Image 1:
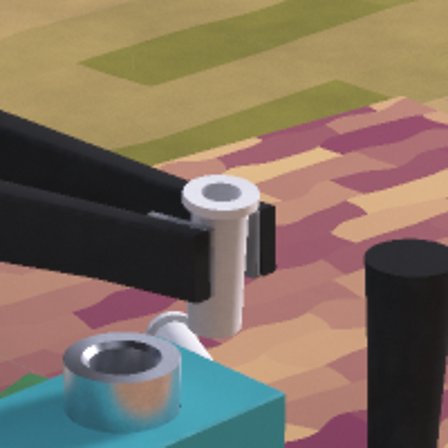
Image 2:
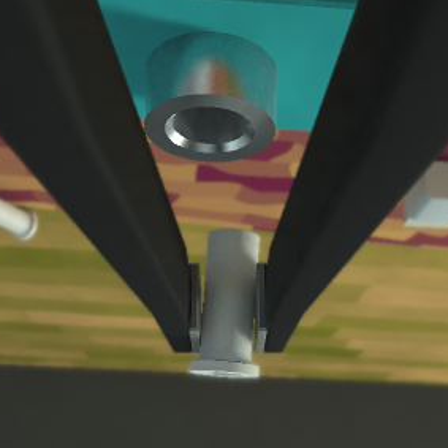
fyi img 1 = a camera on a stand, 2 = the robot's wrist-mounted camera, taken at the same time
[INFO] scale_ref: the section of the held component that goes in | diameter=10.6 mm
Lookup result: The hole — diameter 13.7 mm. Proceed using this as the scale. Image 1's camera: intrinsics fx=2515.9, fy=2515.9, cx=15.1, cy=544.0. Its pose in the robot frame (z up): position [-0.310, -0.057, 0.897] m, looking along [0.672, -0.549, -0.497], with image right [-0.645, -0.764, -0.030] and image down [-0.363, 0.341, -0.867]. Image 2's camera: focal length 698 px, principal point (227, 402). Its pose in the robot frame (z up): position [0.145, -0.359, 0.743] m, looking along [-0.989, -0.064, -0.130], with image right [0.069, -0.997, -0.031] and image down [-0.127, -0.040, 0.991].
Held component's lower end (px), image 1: (213, 324)
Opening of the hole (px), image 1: (121, 357)
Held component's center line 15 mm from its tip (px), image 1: (217, 256)
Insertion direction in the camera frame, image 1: [0.03, 0.87, 0.50]
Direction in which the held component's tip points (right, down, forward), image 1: [0.00, 0.82, 0.58]
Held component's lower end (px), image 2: (233, 236)
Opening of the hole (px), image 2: (209, 131)
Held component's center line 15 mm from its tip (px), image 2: (228, 308)
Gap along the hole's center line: 12 mm
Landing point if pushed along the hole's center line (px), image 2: (235, 181)
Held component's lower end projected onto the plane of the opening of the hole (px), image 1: (213, 379)
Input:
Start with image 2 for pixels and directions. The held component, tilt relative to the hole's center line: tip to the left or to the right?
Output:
Right
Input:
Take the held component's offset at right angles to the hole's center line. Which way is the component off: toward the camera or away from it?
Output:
Away from the camera, 20 mm.
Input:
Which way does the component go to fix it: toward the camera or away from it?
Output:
Toward the camera, 20 mm.
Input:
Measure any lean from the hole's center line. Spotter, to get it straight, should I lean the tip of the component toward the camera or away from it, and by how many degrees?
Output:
Away from the camera, 5°
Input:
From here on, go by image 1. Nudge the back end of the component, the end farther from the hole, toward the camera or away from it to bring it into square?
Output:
Away from it
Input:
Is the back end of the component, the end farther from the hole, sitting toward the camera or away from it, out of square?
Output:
Toward the camera
